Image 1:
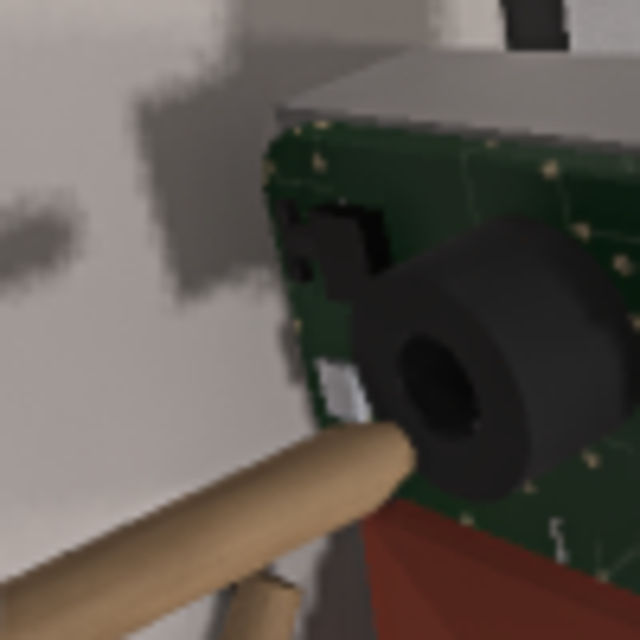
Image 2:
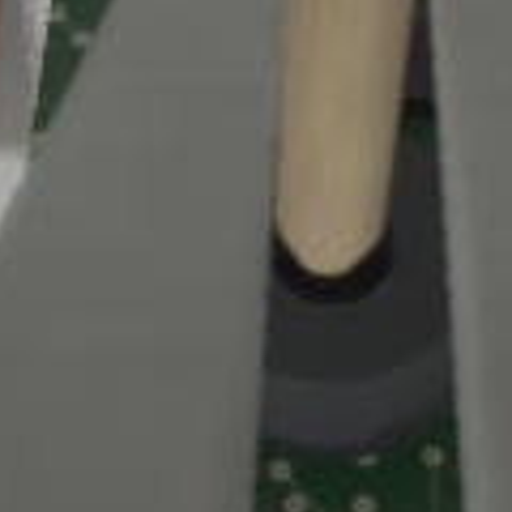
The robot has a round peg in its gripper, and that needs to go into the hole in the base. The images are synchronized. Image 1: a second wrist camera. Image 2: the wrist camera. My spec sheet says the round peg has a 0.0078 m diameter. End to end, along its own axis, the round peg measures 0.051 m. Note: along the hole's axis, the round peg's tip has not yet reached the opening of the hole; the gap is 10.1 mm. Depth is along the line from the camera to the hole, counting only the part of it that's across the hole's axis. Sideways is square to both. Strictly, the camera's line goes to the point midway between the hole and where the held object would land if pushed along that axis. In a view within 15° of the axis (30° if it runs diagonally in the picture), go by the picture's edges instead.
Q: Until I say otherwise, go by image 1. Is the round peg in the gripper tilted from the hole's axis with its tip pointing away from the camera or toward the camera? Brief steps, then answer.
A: If it were straight, the round peg would be seen about 57° from end-on
It's seen about 55° from end-on
Its rear end leans 57 - 55 = 2° toward the camera, so its tip points away from the camera
Final answer: away

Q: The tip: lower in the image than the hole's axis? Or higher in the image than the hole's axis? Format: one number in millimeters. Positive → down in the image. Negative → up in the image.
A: +2.9

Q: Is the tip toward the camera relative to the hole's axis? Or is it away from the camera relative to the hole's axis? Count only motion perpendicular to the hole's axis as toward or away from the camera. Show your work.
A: Image 1: tip at (393, 447), hole at (434, 387)
Image 2: tip at (327, 243), hole at (332, 243)
Let g be the gap along the axis, d the offset away from image 1's camera, and s the offset downward in image 1
s ≈ 2.9 mm
In image 1 it looks 5.7 mm out along the axis: 0.82 g + 0.57 d - 0.01 s = 5.7
In image 2 it looks -0.4 mm across the axis (right is positive): -0.48 d - 0.88 s = -0.4
Solving: g = 10.1 mm, d = -4.5 mm
Final answer: toward

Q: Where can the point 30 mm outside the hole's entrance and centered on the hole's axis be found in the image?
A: (177, 526)

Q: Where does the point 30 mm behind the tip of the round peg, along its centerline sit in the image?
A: (110, 586)

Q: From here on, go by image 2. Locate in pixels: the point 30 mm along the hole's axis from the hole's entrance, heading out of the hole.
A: (328, 32)

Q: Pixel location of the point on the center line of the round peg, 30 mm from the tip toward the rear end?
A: (347, 17)

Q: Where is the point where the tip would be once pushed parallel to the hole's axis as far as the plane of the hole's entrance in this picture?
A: (329, 306)

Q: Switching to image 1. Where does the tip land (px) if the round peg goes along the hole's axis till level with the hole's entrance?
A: (475, 401)
